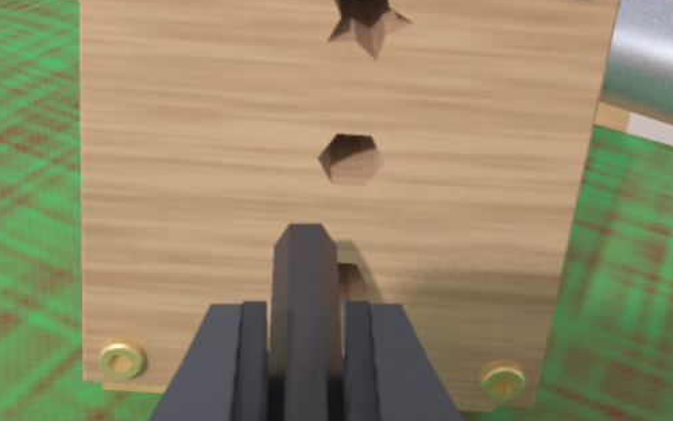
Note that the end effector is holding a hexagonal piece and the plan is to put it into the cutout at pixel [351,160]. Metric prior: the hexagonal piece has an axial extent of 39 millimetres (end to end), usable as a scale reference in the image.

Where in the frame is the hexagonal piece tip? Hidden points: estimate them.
[305, 245]
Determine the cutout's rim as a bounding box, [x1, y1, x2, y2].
[319, 133, 383, 186]
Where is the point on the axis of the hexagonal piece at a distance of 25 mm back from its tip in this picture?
[305, 411]
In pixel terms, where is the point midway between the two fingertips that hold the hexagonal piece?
[305, 369]
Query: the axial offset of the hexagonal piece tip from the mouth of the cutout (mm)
10.8 mm
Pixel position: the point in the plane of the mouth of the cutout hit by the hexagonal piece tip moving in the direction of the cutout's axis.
[305, 194]
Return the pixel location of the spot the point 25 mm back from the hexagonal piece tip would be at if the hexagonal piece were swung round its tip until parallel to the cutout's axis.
[306, 408]
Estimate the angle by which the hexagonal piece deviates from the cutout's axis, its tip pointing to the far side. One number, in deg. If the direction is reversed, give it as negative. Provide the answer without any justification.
-0.8
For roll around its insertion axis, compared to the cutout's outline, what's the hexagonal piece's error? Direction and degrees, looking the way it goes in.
Counterclockwise 4.5°
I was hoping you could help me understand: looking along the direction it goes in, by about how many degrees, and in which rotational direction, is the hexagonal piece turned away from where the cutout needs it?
4.5° counterclockwise
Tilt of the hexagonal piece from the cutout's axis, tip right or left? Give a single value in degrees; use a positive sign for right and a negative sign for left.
+0.2
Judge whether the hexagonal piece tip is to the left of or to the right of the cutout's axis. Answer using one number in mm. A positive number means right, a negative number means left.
-6.1
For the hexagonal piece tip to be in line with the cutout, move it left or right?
Right
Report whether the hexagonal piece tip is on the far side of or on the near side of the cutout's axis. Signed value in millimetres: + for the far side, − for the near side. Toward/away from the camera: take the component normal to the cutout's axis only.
+4.7
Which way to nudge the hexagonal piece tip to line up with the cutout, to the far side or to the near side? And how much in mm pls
Near side, 4.7 mm
